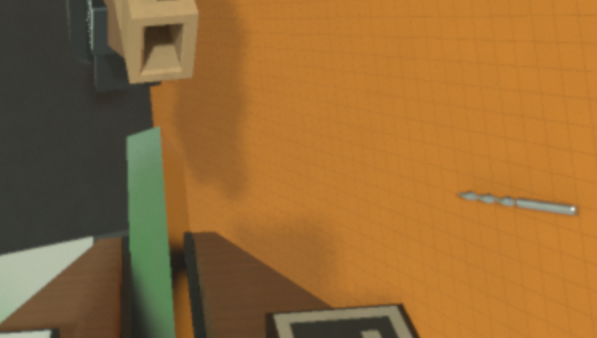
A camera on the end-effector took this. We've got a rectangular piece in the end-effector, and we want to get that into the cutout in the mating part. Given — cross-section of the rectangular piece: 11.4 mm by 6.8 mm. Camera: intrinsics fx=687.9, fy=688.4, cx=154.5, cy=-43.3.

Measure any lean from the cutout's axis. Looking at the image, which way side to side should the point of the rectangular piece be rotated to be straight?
Left

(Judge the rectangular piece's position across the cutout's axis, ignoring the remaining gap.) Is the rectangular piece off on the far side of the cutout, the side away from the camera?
Yes

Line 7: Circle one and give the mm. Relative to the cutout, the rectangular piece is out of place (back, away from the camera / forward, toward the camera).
Back, away from the camera, 6 mm

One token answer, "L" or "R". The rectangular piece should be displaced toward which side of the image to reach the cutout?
R

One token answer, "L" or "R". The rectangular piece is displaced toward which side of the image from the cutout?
L

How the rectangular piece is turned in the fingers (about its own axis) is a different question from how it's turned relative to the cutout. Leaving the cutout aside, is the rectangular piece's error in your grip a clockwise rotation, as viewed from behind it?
No

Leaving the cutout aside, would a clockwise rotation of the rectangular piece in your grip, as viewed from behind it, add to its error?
No

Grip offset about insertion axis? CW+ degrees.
-22°

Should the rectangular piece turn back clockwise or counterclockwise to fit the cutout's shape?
clockwise

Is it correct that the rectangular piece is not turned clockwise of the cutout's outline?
Yes
